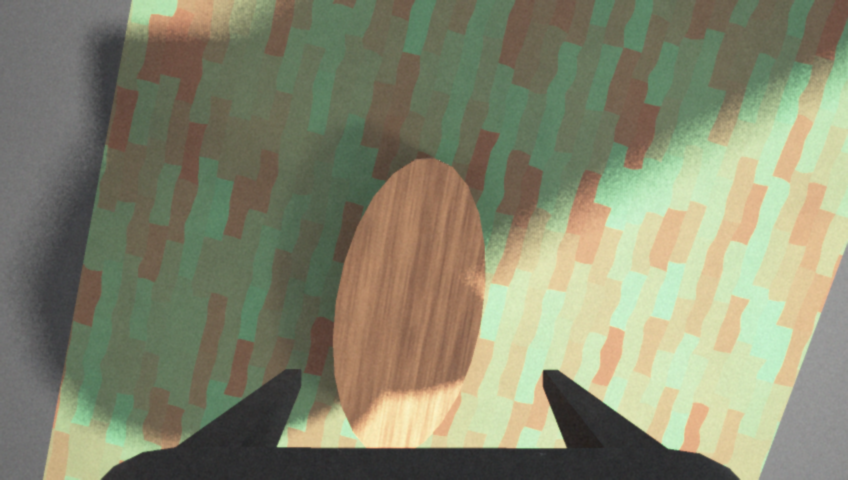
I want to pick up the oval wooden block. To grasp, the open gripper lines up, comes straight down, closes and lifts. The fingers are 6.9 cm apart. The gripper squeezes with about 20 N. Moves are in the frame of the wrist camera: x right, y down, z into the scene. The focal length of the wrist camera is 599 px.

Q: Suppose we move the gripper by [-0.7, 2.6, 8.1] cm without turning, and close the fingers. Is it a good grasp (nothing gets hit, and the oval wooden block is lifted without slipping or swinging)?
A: Yes

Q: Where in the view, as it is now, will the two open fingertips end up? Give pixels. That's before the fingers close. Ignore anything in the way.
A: [324, 395] and [488, 395]

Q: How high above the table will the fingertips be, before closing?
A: 2.1 cm

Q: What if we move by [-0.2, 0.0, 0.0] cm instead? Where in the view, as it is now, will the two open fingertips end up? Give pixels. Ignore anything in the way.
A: [293, 376] and [535, 377]

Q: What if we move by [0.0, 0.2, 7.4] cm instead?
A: [338, 340] and [506, 340]
